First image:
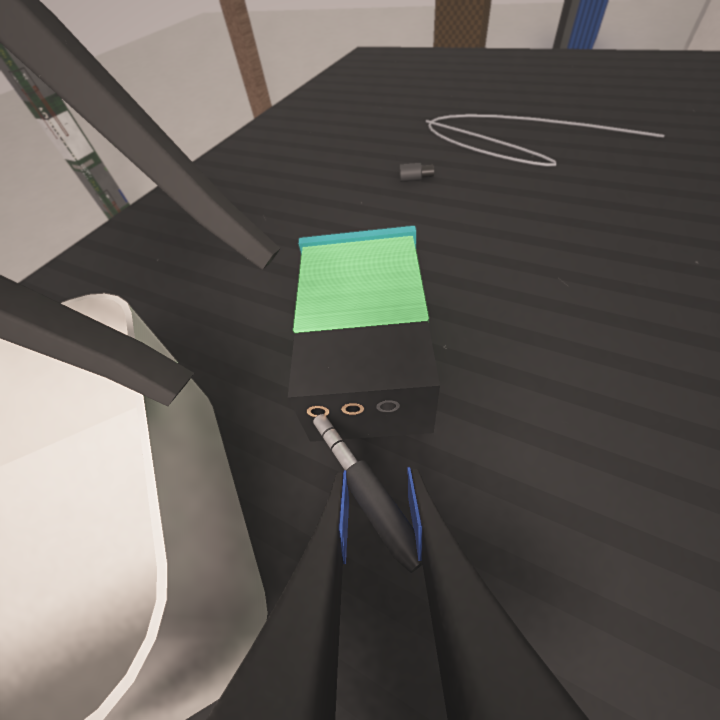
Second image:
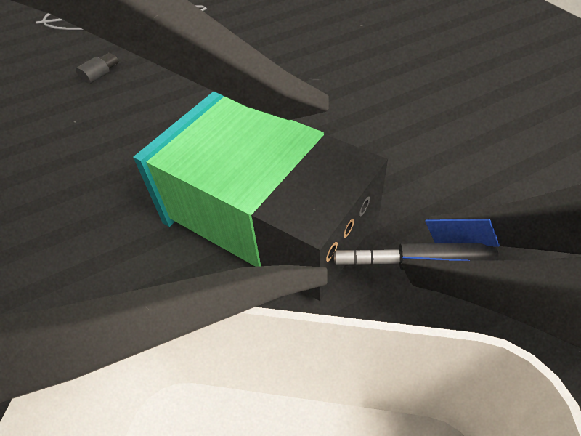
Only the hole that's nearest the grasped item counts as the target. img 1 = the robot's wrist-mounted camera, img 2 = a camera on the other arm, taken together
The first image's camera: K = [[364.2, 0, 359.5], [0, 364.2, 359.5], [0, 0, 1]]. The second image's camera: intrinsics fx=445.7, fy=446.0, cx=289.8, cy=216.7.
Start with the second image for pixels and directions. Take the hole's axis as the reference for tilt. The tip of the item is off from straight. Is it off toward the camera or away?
toward

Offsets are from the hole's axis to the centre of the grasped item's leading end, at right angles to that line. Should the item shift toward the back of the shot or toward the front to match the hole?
Toward the front

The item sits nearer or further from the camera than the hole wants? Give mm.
Further, 2.6 mm.

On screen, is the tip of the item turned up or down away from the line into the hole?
down

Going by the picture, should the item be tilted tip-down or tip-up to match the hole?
tip-up

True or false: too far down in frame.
True

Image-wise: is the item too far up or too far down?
Too far down
